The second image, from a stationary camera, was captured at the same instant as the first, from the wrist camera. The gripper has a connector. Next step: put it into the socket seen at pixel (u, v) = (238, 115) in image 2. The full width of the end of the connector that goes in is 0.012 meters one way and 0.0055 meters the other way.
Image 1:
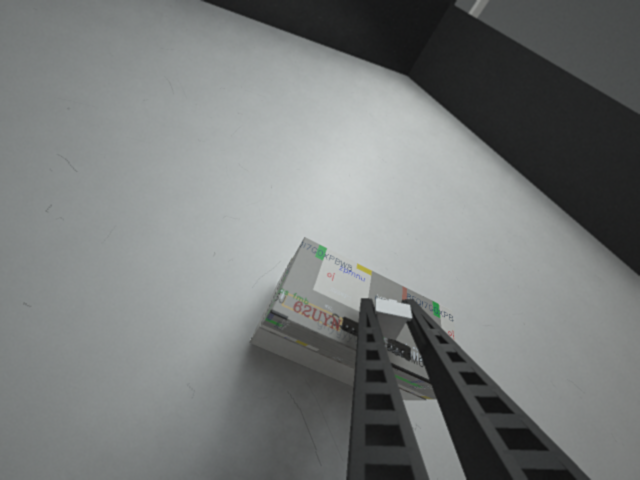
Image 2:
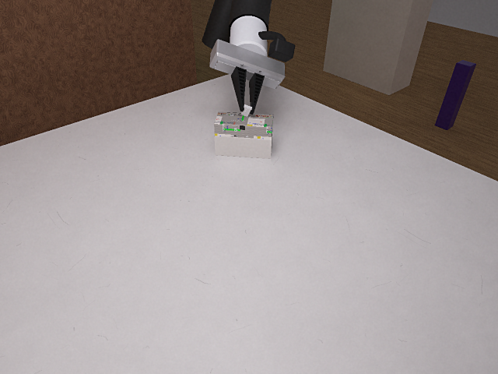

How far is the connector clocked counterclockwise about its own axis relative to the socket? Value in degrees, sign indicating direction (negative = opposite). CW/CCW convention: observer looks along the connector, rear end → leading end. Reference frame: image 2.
2

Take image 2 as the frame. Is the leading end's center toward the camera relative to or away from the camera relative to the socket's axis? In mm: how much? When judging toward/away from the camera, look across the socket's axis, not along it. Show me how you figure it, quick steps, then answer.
Image 2: leading end at (244, 114), socket at (238, 115)
Image 1: leading end at (382, 331), socket at (399, 348)
Let g be the gap along the axis, d the offset away from image 2's camera, and s the offset to the right in image 2
s ≈ 10.8 mm
In image 2 it looks 0.5 mm out along the axis: 0.89 g + 0.46 d = 0.5
In image 1 it looks -8.0 mm across the axis (down is positive): 0.92 d - 0.4 s = -8.0
Solving: g = 2.6 mm, d = -4.0 mm
Answer: 4.0 mm toward

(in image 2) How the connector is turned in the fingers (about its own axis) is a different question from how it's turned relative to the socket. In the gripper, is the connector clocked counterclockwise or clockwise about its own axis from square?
clockwise

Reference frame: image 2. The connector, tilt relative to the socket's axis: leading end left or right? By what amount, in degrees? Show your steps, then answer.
Leading end at (244, 114)
10 mm back along its center line: (246, 110)
If it were straight, that would be at (244, 109)
The difference has a component of 2.0 px right
At about 0.6 px/mm, that's 2.0 / 0.6 = 3.3 mm
Its rear end leans asin(3.3 / 10) = 19° that way, so its leading end points left
Answer: 19 degrees left

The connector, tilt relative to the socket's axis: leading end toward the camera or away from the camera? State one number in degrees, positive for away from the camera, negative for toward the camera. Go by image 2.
13

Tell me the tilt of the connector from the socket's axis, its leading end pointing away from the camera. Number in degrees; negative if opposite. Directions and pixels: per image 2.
13
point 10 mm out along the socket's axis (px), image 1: (414, 344)
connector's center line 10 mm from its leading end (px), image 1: (388, 319)
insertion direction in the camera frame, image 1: [-0.37, 0.55, 0.75]
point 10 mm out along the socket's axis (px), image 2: (238, 109)
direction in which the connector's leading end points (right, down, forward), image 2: [-0.35, 0.59, 0.72]
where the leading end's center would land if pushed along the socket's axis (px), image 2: (244, 116)
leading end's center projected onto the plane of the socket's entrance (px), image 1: (378, 332)

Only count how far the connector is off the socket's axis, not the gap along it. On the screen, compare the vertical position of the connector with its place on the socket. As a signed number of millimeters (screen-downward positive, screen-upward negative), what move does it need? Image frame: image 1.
+8.5 mm
